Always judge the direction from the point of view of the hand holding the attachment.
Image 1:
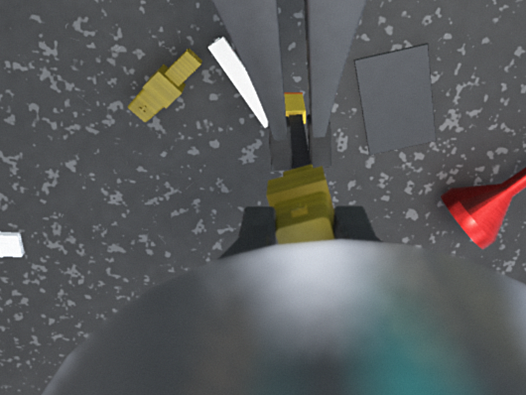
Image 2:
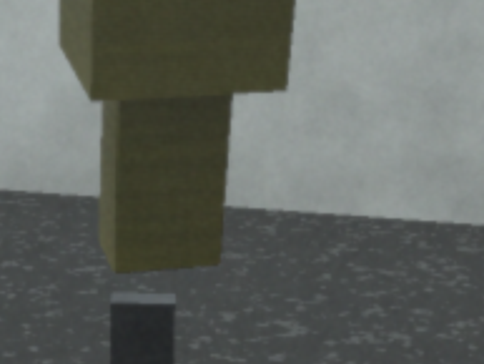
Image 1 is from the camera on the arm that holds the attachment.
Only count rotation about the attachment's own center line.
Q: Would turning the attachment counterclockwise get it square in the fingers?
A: No
